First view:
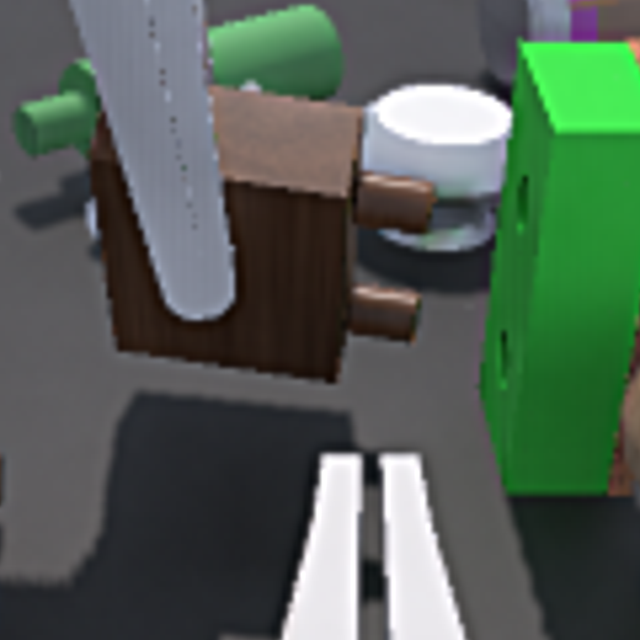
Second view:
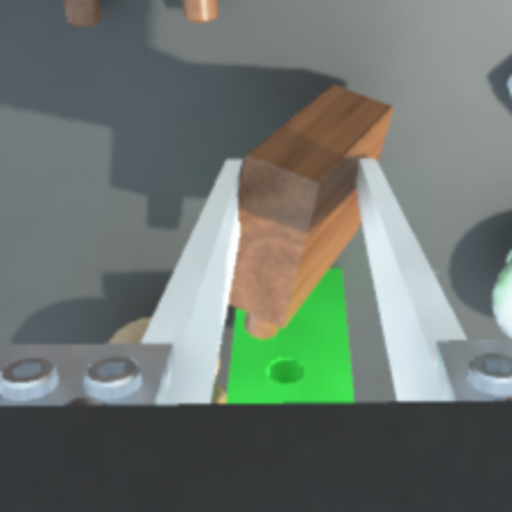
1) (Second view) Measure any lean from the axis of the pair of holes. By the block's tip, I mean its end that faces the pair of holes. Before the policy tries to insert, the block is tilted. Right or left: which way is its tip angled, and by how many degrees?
Left, 12 degrees
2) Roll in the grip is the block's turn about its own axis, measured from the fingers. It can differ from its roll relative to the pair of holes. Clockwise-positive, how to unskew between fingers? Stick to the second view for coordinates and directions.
-24°
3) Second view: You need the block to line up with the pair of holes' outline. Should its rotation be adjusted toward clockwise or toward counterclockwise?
It should be adjusted toward counterclockwise.
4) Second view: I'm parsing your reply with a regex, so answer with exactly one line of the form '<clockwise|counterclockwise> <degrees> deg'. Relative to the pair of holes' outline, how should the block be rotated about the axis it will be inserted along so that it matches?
counterclockwise 24 deg
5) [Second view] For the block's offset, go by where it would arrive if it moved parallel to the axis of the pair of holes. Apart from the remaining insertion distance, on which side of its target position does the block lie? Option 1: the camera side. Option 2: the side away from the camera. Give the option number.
1
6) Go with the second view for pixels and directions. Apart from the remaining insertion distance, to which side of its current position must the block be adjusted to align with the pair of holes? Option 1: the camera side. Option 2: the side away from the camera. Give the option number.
2
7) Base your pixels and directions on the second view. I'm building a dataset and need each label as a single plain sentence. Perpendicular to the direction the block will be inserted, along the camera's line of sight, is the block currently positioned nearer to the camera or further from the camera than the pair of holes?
It is positioned nearer to the camera.
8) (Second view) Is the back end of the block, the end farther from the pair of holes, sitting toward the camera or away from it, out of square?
Toward the camera
